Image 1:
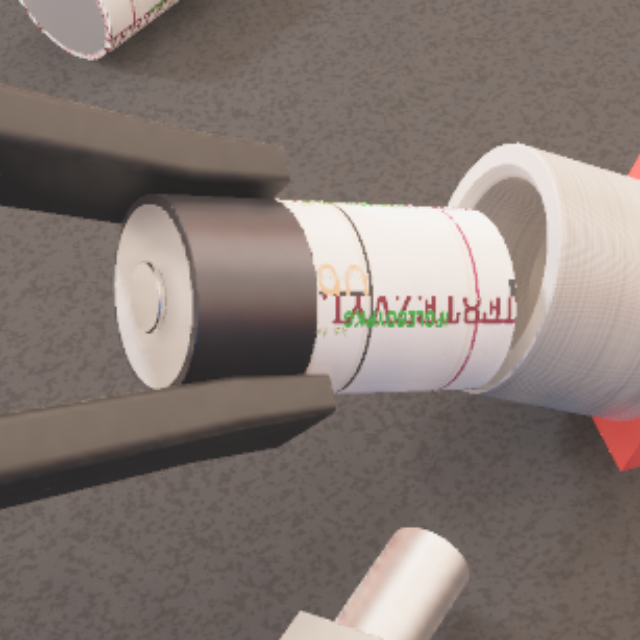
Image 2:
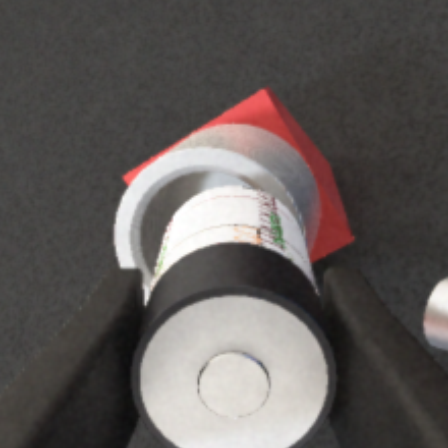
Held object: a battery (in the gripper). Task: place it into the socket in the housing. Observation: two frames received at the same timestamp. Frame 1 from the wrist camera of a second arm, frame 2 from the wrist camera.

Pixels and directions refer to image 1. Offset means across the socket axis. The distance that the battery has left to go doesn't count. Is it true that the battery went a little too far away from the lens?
No
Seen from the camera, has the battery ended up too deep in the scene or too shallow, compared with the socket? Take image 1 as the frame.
Too shallow
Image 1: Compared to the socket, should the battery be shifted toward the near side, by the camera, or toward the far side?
Toward the far side, 3.1 mm.
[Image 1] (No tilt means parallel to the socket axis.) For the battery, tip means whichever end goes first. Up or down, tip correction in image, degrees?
Down 11°
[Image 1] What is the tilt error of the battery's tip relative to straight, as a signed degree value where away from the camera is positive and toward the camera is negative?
+5°
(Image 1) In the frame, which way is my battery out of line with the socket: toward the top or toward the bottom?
bottom
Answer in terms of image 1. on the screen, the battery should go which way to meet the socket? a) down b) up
b
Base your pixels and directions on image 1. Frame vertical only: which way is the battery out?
Toward the bottom
